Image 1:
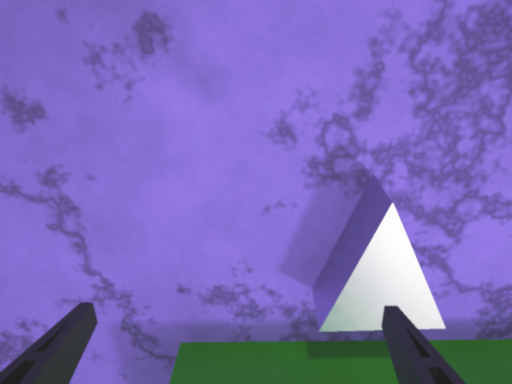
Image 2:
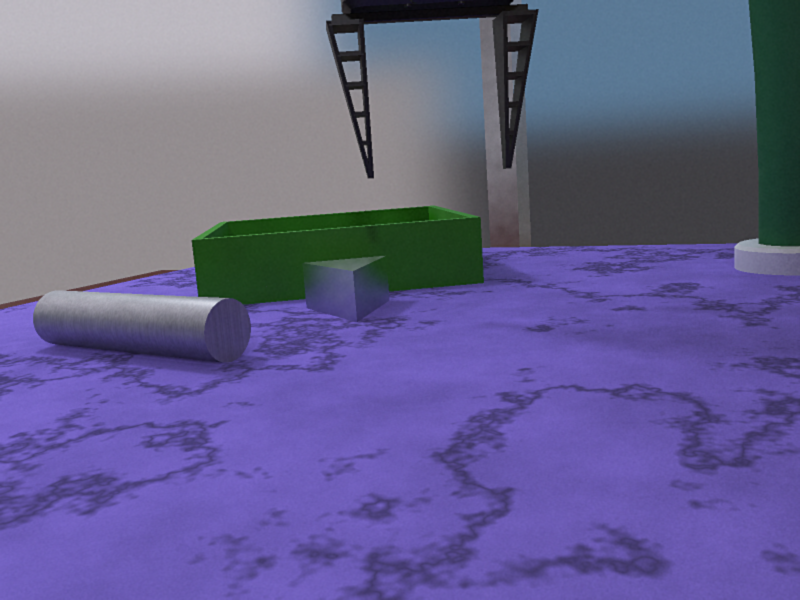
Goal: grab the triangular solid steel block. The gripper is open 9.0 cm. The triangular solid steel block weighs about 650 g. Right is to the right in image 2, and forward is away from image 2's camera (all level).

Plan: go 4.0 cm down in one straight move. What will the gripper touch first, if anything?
Nothing
